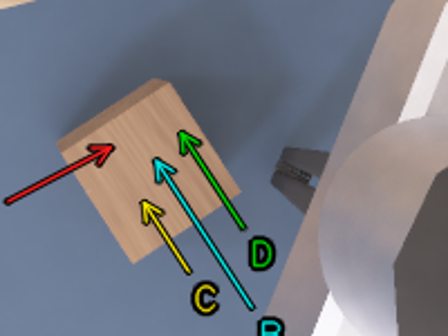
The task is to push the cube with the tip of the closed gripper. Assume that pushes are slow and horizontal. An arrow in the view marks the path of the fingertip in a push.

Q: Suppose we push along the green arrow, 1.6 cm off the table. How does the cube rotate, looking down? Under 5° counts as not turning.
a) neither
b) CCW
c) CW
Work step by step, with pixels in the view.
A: The push goes from (243, 227) to (181, 133).
In the view, it goes mostly up.
The center of mass is at (143, 165).
The push's line passes right of the center of mass.
Pushing up, right of the center of mass, turns it counterclockwise.
Answer: b
